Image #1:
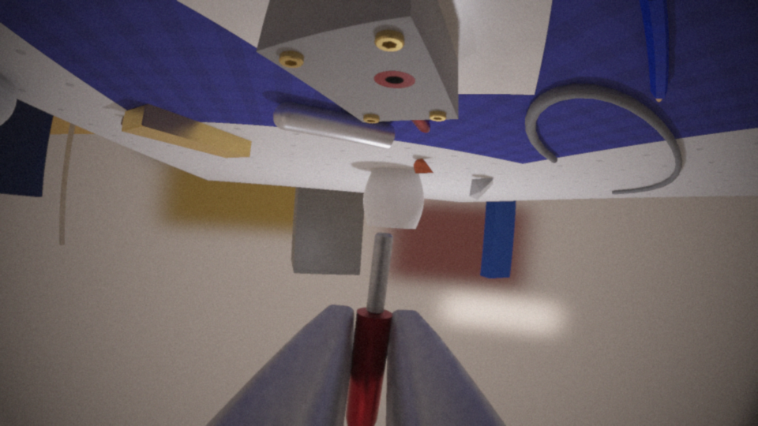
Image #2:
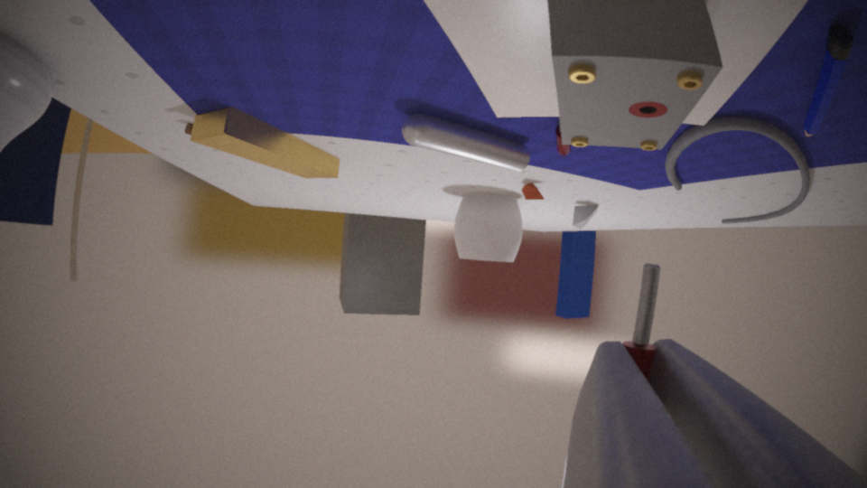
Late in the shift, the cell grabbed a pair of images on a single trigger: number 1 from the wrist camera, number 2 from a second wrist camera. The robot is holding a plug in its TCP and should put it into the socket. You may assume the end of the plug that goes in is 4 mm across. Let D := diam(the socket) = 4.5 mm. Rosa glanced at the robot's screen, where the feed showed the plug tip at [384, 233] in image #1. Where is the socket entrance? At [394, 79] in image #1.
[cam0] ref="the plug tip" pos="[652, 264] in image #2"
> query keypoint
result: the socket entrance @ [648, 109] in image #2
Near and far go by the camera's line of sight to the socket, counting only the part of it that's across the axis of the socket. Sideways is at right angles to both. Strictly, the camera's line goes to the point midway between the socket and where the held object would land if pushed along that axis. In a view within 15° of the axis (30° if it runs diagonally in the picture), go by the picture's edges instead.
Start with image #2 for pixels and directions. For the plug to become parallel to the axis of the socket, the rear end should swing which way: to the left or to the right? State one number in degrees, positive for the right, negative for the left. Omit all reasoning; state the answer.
2
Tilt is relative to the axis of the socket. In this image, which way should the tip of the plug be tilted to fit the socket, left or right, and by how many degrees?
Left, 2 degrees
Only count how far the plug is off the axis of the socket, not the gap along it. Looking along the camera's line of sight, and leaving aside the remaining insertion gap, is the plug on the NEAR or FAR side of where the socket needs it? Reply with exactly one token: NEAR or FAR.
NEAR
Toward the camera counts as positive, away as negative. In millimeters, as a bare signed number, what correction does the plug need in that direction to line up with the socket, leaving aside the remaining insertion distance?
-0.7
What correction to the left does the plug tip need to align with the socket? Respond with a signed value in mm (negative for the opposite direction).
0.5
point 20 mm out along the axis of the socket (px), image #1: [389, 162]
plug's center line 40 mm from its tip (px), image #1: [364, 394]
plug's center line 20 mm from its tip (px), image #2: [638, 353]
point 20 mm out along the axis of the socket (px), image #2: [652, 193]
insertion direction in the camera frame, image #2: [0.07, -1.00, 0.01]
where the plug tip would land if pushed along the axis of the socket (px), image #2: [650, 108]
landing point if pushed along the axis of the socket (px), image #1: [394, 78]
